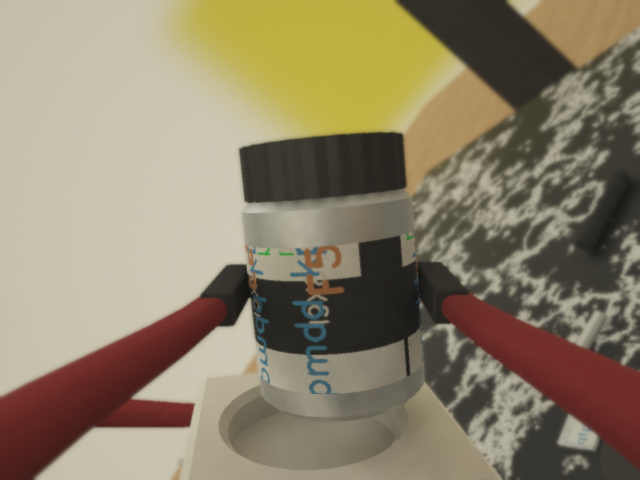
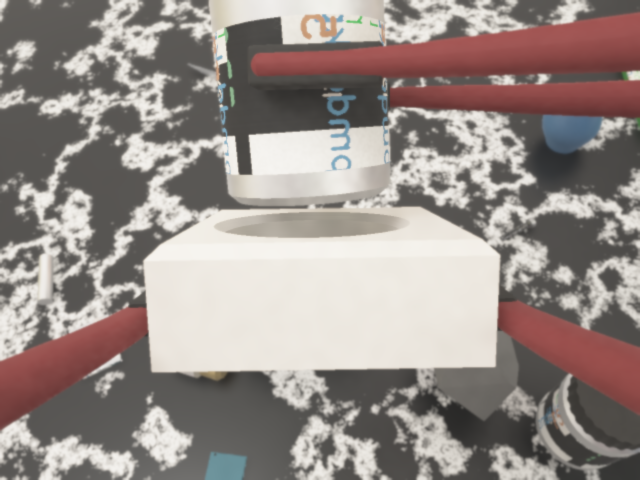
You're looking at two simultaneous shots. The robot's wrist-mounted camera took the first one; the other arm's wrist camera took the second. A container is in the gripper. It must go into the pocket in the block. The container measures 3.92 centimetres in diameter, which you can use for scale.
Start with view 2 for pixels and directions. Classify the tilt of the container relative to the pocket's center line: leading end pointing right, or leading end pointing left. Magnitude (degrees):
3° right
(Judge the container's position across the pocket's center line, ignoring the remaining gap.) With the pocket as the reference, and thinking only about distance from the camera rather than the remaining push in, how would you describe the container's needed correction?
Closer to the camera
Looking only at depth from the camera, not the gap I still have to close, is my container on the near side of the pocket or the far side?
It's on the far side.
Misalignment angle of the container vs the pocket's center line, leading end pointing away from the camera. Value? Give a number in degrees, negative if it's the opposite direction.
3
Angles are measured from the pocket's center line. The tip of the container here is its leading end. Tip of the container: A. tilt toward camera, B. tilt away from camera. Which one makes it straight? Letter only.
A
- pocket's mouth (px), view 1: (313, 413)
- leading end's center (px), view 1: (342, 386)
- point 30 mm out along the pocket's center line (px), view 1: (308, 292)
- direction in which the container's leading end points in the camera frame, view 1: [0.09, 0.99, 0.12]
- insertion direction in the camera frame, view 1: [0.04, 0.99, 0.16]
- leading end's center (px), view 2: (310, 194)
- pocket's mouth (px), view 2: (312, 222)
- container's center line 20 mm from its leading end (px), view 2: (304, 110)
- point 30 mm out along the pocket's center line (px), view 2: (309, 88)
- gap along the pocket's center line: 6 mm
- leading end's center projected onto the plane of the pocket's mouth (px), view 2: (310, 218)
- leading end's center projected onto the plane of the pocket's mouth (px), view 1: (343, 409)
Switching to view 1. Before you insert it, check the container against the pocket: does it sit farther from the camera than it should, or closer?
Farther
